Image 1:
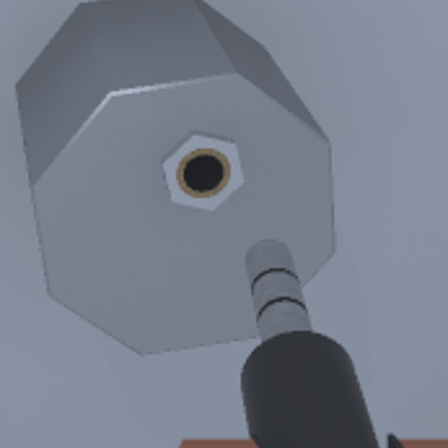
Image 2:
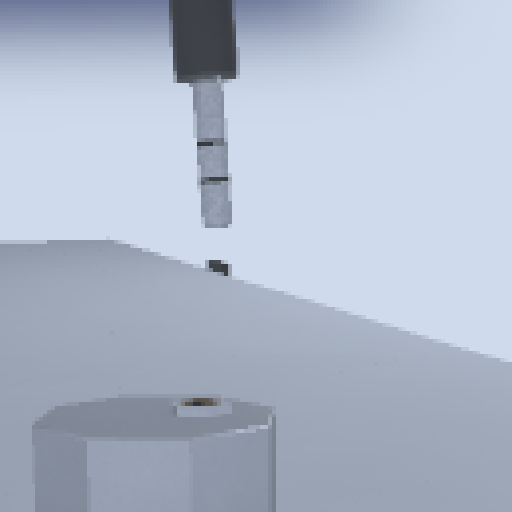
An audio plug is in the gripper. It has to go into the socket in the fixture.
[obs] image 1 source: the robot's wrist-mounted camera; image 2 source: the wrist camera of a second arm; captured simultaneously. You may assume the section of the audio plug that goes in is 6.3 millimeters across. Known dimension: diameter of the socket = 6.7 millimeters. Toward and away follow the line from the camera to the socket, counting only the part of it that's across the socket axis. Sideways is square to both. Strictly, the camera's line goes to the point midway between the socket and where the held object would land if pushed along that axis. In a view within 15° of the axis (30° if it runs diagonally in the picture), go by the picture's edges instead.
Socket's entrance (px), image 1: (203, 173)
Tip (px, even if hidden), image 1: (267, 256)
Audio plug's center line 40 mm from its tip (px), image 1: (310, 431)
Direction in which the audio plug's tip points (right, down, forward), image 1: [0.05, -0.41, 0.91]
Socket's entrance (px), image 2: (200, 402)
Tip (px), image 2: (217, 228)
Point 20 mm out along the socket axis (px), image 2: (198, 308)
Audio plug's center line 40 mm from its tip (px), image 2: (203, 27)
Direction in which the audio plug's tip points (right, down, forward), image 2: [0.08, 0.98, 0.16]
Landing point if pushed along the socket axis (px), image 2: (220, 401)
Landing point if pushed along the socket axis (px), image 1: (215, 150)
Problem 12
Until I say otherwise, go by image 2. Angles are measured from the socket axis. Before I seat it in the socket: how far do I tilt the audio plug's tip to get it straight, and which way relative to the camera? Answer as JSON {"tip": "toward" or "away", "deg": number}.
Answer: {"tip": "away", "deg": 6}
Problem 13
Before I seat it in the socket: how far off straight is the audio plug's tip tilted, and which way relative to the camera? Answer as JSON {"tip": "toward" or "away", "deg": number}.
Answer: {"tip": "toward", "deg": 6}
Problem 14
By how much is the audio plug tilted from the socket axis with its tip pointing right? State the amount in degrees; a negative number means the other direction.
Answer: 3
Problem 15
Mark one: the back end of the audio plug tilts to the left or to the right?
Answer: left
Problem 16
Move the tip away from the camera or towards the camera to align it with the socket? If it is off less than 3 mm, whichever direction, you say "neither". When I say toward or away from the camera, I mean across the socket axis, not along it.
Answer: neither
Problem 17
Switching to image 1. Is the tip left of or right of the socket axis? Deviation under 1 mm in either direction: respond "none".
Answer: Right
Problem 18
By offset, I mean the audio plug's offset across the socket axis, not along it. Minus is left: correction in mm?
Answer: -3.3 mm
